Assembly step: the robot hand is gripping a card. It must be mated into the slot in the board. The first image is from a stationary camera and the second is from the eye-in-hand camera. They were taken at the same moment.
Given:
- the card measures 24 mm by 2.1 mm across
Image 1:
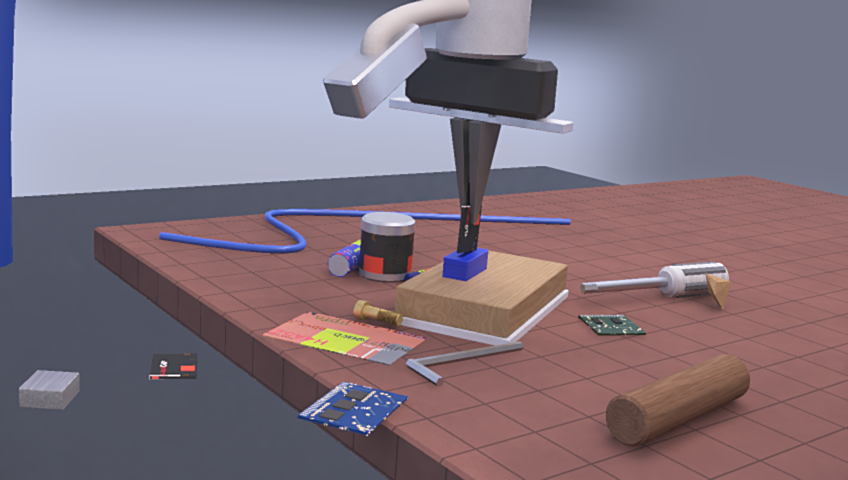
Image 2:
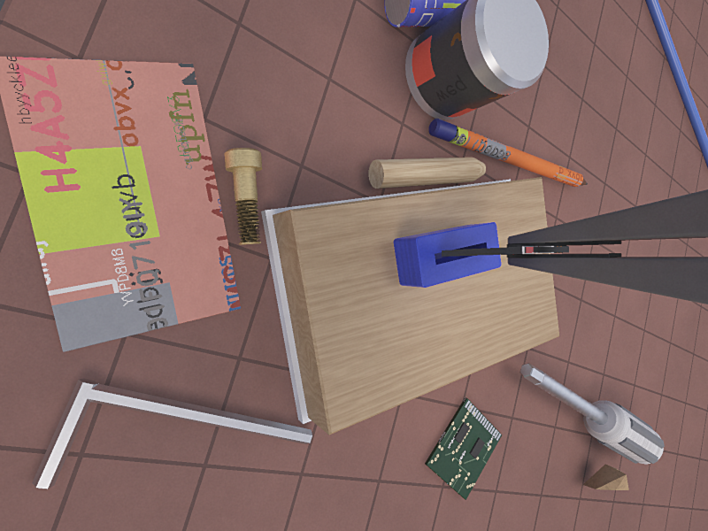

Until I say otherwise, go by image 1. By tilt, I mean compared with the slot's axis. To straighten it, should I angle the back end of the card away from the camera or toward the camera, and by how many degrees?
Toward the camera, 4 degrees
